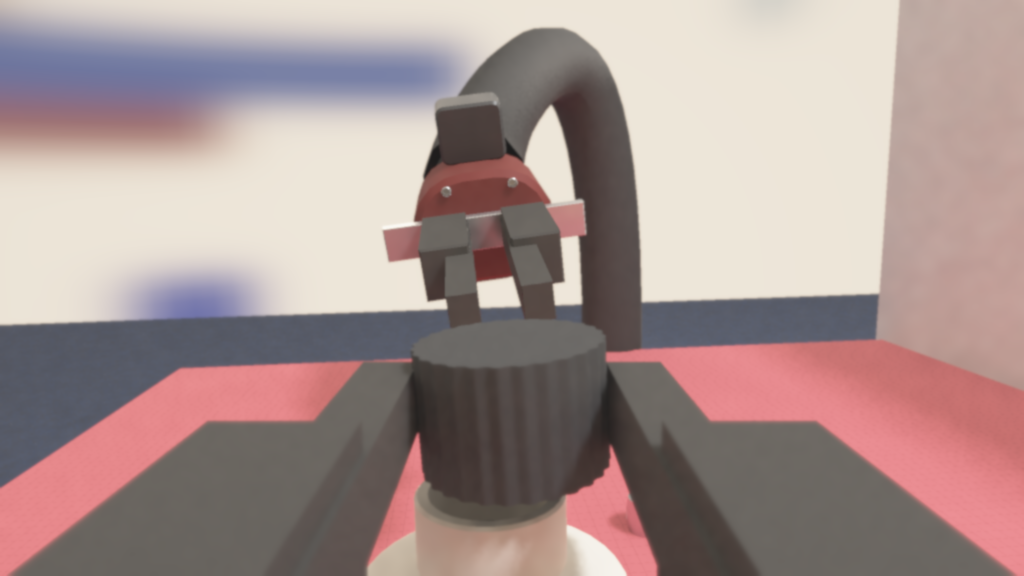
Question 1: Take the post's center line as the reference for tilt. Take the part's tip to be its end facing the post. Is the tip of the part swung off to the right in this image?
Yes.

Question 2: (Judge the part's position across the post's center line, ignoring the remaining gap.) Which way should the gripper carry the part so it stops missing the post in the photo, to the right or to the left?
It should carry it to the left.

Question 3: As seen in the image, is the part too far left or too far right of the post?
Too far right
